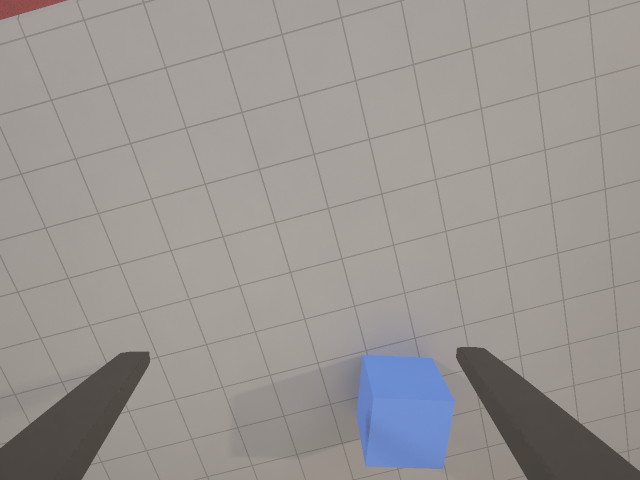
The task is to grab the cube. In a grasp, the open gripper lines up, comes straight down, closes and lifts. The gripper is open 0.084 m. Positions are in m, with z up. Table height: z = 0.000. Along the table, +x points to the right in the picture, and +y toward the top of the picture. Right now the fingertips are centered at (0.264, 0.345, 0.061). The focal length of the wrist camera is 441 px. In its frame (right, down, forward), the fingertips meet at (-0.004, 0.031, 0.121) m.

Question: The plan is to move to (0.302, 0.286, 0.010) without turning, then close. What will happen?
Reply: It's held firmly, and lifts cleanly.

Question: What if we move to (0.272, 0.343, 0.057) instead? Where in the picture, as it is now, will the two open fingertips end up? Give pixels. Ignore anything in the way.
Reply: (185, 356) and (481, 352)

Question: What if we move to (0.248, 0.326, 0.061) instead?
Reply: (98, 418) and (395, 413)
